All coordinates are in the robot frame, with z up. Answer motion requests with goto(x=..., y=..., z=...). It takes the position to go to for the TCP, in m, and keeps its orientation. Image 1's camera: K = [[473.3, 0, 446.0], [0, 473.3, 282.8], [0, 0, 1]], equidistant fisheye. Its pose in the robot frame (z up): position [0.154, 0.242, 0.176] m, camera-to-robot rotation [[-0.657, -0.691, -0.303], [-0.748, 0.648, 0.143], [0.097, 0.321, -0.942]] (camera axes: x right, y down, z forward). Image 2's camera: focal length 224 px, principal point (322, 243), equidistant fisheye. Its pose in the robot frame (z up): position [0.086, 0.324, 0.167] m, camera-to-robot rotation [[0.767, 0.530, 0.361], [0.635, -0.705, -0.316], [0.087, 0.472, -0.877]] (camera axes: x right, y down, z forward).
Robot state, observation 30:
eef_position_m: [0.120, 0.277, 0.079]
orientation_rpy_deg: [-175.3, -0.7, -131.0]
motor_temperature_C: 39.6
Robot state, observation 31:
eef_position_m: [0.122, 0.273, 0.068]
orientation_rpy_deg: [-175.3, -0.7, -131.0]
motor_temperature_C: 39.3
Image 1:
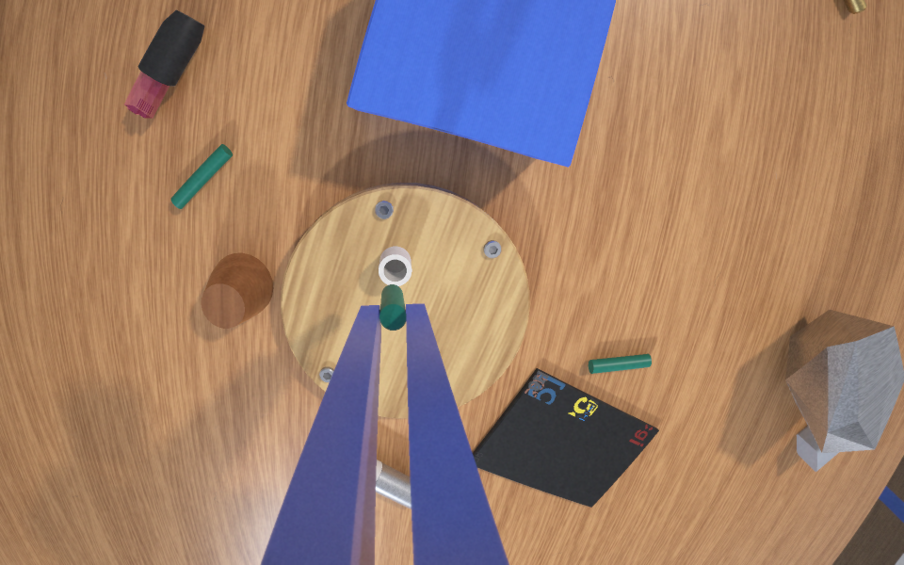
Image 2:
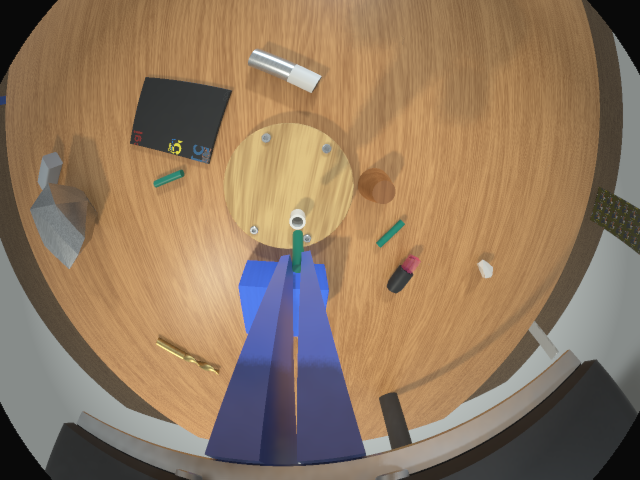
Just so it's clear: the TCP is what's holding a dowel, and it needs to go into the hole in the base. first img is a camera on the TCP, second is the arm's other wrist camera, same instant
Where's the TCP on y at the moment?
0.273
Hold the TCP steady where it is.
goto(x=0.122, y=0.273, z=0.068)
